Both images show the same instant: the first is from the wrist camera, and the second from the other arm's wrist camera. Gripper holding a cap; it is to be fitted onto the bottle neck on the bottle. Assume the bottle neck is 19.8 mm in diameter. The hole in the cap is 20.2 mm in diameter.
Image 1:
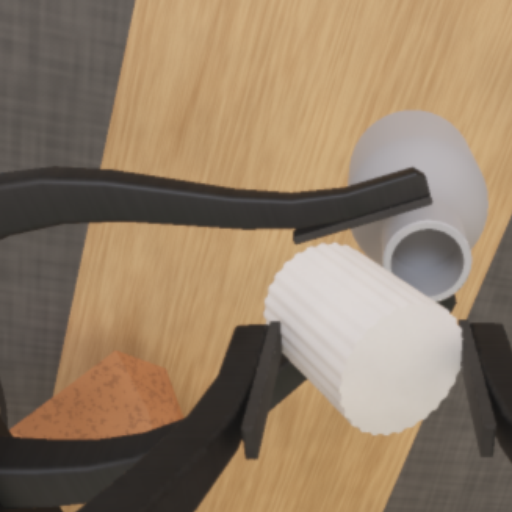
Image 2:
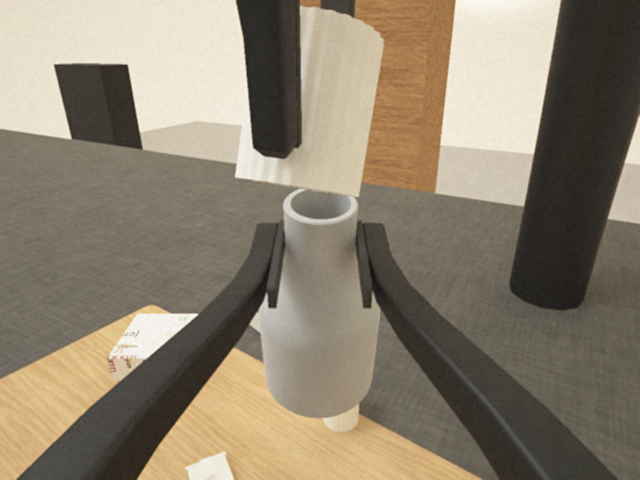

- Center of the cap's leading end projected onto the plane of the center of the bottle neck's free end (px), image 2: [299, 252]
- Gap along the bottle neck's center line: 16.6 mm
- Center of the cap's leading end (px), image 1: [321, 302]
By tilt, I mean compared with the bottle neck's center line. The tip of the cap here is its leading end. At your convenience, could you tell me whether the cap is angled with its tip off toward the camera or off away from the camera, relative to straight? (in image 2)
Toward
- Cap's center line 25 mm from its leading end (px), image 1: [389, 358]
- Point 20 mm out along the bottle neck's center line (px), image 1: [434, 304]
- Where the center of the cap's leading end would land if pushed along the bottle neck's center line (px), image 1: [326, 269]
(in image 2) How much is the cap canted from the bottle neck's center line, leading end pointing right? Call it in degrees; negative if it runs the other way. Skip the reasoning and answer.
-9
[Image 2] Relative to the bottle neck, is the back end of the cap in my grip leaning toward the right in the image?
Yes
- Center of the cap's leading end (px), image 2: [297, 187]
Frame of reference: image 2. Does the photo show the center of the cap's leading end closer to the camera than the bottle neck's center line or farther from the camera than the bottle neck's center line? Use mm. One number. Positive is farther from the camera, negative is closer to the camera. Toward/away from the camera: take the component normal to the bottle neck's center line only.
-21.7
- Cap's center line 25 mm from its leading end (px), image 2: [316, 61]
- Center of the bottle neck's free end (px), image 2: [320, 202]
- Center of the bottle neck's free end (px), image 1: [427, 263]
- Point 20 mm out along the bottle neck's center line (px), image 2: [321, 130]
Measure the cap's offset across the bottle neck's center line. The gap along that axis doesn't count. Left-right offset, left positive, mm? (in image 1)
22.3 mm
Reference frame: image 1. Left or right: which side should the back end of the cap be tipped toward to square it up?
Left
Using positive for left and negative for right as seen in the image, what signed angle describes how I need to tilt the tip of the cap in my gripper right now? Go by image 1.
-31°
